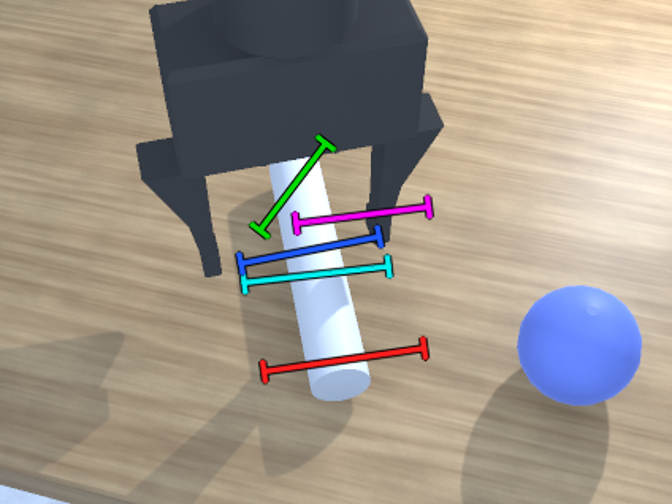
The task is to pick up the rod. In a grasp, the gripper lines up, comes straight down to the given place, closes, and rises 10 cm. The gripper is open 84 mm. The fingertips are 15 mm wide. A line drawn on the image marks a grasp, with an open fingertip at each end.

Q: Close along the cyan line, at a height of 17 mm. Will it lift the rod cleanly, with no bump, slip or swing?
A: Yes
